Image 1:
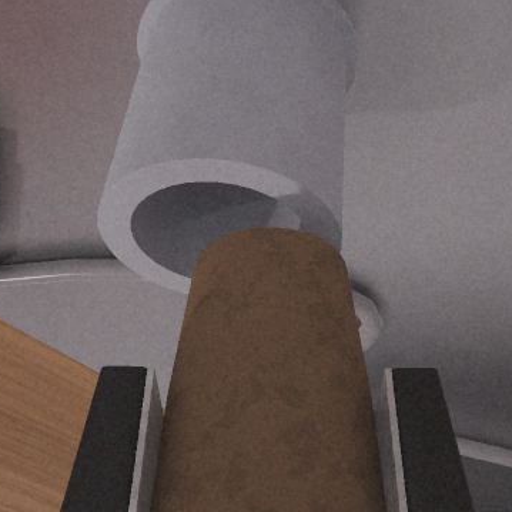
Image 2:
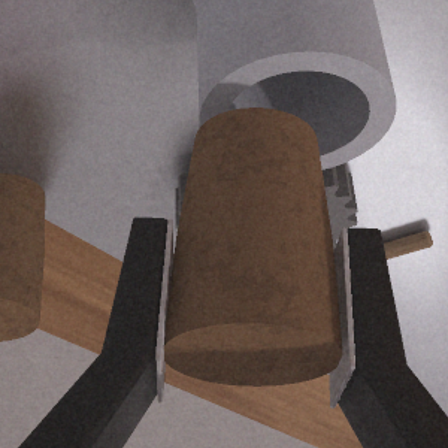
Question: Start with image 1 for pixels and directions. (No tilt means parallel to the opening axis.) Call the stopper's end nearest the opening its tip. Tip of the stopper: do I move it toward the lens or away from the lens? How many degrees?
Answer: Toward the lens, 3°
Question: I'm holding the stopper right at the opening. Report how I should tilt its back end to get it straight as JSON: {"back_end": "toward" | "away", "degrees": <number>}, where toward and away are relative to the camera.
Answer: {"back_end": "away", "degrees": 3}
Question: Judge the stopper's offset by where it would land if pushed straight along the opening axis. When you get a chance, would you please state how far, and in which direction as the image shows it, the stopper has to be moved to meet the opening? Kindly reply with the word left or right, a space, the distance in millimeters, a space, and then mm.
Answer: left 7 mm
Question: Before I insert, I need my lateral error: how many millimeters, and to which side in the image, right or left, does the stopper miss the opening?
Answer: 7 mm, right
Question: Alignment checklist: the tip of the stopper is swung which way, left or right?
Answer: left
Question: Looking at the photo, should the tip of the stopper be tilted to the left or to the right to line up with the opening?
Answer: To the right.
